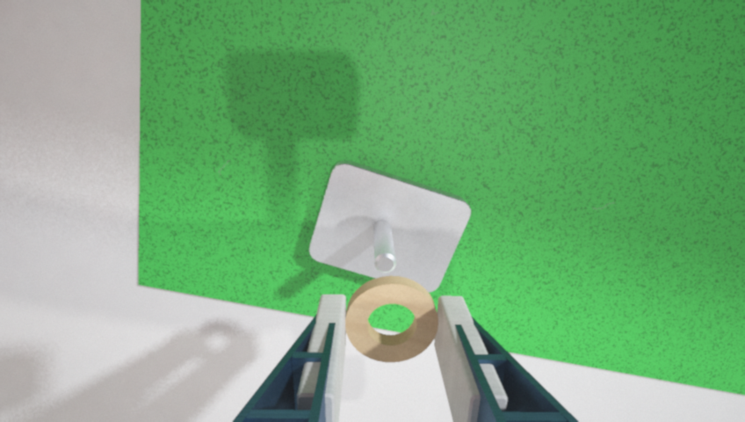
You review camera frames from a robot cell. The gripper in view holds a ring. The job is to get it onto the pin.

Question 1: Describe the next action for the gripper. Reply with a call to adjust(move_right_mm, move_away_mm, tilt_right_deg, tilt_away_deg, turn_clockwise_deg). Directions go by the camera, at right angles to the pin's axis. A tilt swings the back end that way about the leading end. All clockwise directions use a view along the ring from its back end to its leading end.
adjust(-0.3, -1.9, 0, 0, 0)
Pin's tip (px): (385, 264)
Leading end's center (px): (390, 314)
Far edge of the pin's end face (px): (386, 271)
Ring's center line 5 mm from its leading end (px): (391, 324)
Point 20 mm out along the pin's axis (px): (387, 289)
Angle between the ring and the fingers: 0°
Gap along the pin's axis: 0.0325 m
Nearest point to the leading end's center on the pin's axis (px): (389, 310)
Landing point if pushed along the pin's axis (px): (386, 268)
